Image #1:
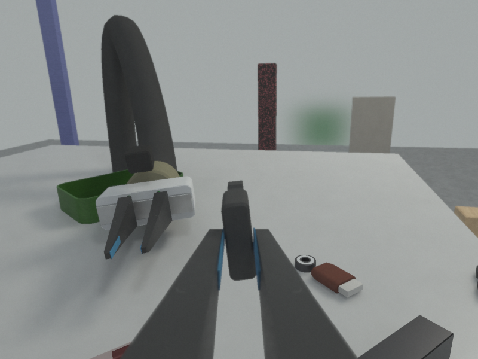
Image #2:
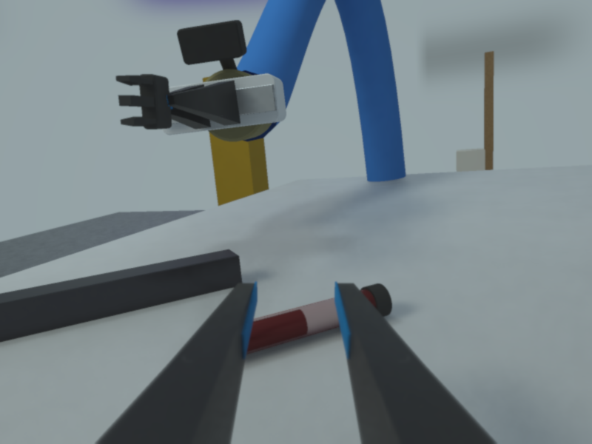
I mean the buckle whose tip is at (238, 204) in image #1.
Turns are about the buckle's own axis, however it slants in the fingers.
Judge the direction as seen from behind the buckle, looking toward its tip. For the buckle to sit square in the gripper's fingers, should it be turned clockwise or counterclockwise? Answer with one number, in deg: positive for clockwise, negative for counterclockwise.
+6
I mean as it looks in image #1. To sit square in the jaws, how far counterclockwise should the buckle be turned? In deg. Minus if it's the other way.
-6
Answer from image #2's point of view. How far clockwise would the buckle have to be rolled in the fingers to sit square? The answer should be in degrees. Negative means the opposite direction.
-6
